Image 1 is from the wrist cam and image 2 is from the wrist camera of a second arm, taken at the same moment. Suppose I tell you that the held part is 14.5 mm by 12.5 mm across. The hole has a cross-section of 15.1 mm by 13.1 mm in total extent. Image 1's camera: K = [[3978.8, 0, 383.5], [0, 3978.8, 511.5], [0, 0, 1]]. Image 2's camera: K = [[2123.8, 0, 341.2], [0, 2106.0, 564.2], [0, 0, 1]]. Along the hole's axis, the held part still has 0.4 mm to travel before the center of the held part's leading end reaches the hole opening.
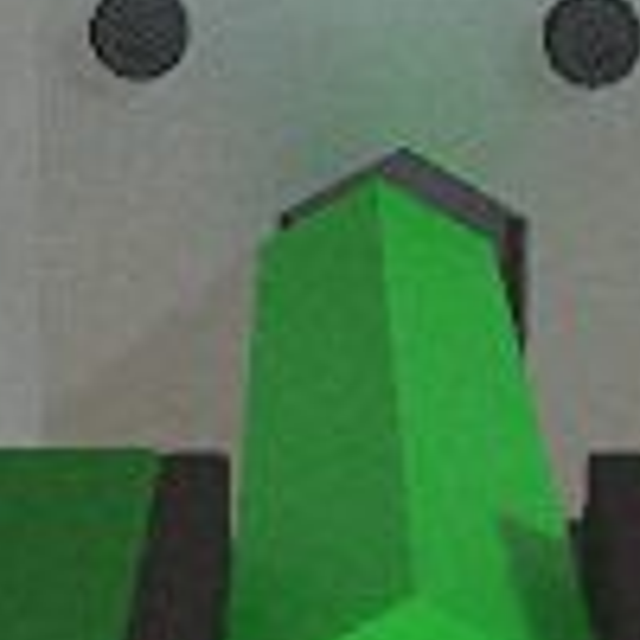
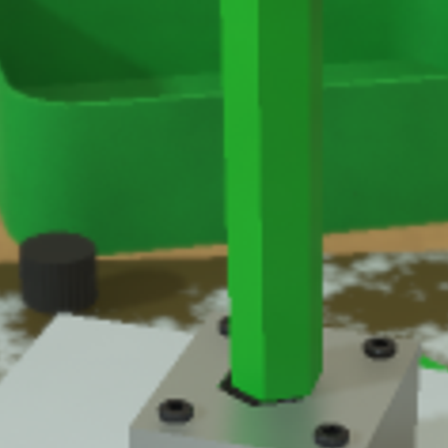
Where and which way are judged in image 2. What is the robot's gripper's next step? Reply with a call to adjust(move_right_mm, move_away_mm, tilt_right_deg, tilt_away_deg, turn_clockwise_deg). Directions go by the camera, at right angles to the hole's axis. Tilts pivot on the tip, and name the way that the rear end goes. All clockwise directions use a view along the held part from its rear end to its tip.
adjust(-1.6, -0.6, 1, 2, 1)
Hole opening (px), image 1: (401, 290)
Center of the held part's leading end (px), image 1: (376, 309)
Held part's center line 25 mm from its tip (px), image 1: (383, 403)
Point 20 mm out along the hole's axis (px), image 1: (403, 374)
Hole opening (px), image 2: (266, 382)
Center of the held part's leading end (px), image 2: (276, 378)
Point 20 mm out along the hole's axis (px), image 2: (267, 265)
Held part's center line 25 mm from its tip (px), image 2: (274, 232)
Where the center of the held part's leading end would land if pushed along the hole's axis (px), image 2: (276, 380)
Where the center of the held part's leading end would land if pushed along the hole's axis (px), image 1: (376, 308)
